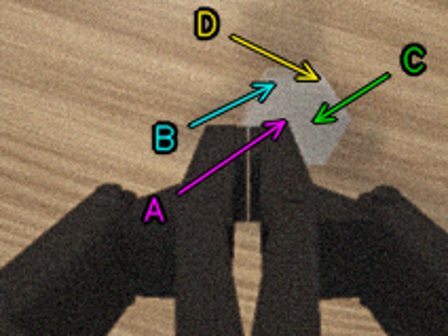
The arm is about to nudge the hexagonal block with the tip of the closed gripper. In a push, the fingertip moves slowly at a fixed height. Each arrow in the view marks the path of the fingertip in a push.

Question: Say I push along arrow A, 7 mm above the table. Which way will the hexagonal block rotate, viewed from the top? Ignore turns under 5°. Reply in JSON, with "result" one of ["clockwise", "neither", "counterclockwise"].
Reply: {"result": "neither"}
